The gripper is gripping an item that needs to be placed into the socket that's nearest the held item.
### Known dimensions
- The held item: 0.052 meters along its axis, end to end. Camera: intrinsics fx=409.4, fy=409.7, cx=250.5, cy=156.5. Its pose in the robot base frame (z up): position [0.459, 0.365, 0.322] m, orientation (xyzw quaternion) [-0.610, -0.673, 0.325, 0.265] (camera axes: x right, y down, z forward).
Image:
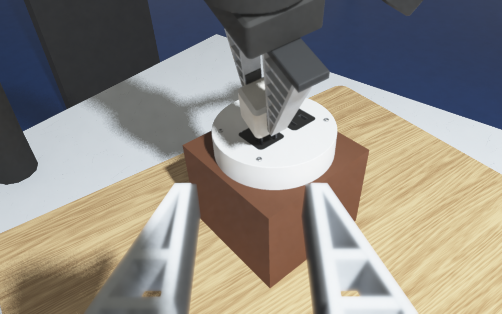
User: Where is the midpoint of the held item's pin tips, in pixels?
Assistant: [264, 134]
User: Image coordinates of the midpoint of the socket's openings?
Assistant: [261, 135]
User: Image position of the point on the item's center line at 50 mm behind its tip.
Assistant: [261, 95]
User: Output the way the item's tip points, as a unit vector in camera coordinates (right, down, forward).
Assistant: [0.07, 0.50, 0.86]
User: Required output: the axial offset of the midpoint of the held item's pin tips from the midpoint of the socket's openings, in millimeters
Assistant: 3.6 mm
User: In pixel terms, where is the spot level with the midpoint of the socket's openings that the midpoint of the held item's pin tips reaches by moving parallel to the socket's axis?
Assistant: [264, 137]
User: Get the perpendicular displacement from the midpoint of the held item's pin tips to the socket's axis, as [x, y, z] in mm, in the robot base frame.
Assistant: [-3.3, -3.0, 0.0]
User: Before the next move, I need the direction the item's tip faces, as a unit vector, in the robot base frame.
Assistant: [-0.33, -0.01, -0.94]
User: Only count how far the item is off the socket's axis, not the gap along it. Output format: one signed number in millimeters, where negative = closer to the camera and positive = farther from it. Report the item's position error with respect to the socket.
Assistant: -3.6
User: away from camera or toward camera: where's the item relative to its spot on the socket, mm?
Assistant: toward camera, 3.6 mm
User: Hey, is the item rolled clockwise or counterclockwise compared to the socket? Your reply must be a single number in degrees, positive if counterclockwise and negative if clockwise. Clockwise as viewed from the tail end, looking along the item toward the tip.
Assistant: -12.6
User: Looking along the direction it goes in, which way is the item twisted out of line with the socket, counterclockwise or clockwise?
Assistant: It's twisted 12.6° clockwise out of line.
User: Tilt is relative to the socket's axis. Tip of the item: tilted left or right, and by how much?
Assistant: Right by 1.7°
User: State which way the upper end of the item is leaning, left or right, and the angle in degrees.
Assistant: Left, 1.7 degrees
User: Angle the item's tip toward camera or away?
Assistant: toward
